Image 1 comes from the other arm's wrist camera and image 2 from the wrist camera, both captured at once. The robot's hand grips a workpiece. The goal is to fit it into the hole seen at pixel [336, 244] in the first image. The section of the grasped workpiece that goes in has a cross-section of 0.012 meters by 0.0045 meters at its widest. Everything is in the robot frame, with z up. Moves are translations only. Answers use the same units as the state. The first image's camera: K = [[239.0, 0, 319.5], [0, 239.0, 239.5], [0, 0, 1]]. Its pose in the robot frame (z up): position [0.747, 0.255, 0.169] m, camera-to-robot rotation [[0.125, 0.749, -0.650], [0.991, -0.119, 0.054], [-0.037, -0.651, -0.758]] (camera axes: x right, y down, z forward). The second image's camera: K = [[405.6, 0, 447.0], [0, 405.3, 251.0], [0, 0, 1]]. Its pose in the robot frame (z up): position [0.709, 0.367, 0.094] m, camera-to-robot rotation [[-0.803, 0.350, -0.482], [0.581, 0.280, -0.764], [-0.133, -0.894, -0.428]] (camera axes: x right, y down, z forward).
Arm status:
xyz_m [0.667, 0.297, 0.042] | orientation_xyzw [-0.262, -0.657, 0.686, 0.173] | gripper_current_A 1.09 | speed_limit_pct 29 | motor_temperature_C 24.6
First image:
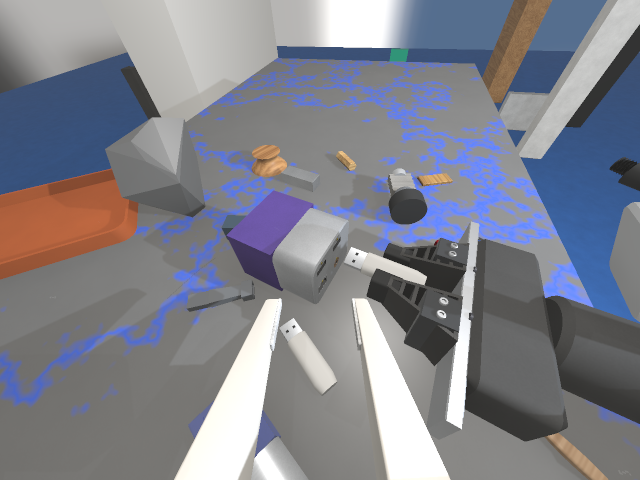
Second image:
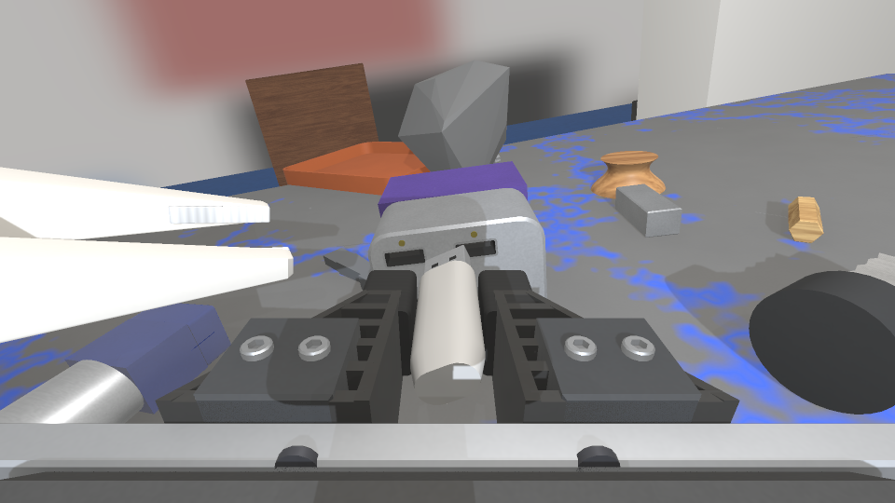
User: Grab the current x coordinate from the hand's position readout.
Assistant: 0.667

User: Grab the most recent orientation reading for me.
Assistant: [-0.262, -0.657, 0.686, 0.173]

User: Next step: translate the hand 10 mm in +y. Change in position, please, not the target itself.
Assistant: [0.000, 0.010, 0.000]
